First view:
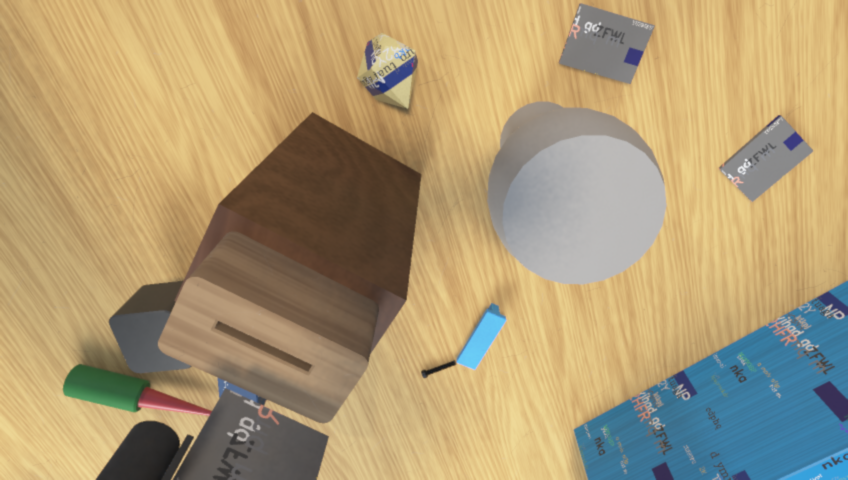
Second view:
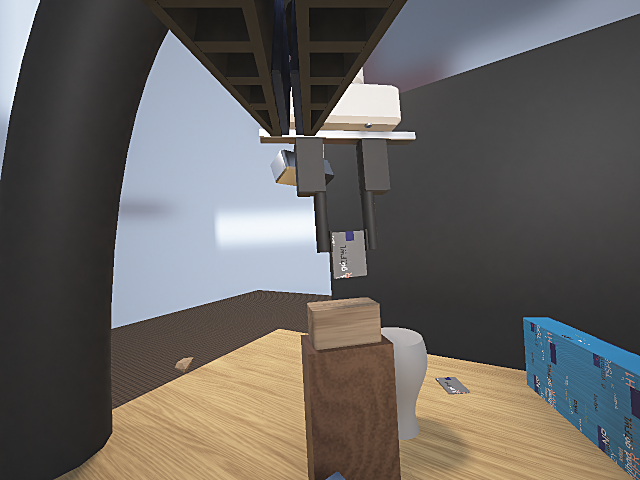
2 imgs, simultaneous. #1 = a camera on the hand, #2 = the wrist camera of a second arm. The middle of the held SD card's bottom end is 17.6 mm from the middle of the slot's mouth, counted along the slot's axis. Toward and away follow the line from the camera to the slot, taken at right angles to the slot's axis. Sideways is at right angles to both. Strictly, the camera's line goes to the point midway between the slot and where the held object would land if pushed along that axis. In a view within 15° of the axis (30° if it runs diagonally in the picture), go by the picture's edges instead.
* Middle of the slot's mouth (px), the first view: [263, 348]
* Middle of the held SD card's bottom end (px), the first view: [276, 415]
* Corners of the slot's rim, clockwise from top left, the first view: [217, 322], [312, 366], [307, 373], [213, 329]
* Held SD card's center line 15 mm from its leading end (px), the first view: [252, 472]
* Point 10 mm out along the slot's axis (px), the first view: [249, 375]
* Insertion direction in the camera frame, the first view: [0.03, -0.43, 0.90]
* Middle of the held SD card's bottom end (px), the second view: [350, 276]
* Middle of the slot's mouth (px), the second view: [340, 303]
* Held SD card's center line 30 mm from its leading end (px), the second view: [347, 234]
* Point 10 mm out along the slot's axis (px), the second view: [339, 288]
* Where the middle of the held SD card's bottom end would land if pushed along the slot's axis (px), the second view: [351, 301]
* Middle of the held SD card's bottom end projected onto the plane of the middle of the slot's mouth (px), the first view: [296, 362]

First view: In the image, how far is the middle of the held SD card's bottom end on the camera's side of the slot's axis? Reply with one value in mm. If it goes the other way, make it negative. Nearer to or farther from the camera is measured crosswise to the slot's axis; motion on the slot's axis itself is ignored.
-0.4

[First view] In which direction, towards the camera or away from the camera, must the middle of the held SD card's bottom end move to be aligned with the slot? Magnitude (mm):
Towards, 0.4 mm

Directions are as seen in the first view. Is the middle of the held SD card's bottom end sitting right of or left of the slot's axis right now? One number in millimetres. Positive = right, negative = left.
8.6

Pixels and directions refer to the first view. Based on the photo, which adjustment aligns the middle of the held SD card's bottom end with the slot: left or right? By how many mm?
Left, 8.6 mm

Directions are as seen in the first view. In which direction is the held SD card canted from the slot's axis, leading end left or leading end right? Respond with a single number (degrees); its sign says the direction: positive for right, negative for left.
1

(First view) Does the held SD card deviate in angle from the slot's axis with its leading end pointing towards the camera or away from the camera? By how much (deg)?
Away, 1 deg

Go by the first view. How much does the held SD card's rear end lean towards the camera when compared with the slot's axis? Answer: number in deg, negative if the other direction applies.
1

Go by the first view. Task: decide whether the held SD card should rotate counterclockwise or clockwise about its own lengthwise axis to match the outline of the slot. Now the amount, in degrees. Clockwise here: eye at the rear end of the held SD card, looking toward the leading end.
0 deg

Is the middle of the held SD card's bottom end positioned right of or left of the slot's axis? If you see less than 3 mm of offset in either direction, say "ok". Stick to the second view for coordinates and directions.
Right

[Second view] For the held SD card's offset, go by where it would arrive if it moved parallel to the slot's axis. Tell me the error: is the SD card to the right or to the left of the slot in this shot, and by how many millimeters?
To the right, 8.1 millimeters
